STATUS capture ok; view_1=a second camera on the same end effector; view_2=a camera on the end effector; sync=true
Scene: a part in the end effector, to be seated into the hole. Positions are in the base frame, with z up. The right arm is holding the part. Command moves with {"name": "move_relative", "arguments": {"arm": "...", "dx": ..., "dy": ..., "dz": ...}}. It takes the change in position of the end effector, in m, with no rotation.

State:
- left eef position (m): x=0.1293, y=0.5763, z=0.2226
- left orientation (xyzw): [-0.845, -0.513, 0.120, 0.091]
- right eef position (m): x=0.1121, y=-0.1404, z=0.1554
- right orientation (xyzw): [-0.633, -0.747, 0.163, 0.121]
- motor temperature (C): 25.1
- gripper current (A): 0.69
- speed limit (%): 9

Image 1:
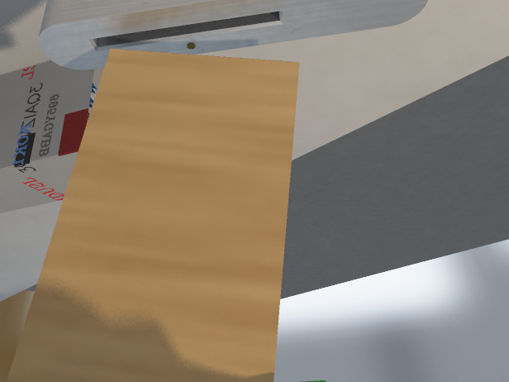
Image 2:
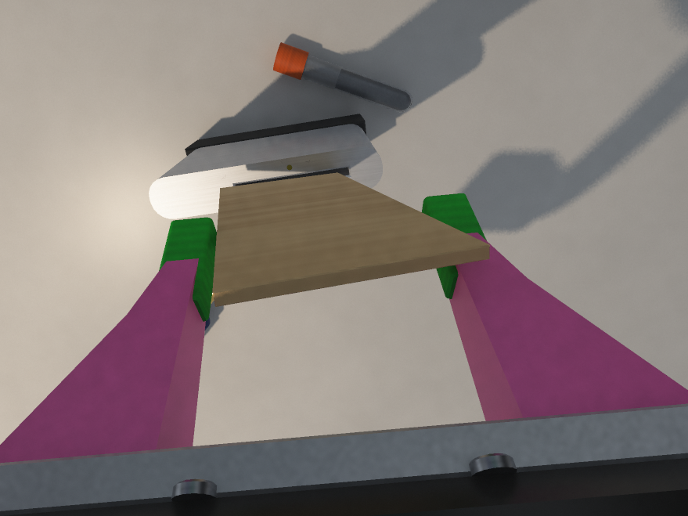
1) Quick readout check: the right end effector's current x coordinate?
0.1121 m

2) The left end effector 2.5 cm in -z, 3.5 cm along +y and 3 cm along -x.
{"name": "move_relative", "arguments": {"arm": "left", "dx": -0.0300, "dy": 0.0350, "dz": -0.0250}}
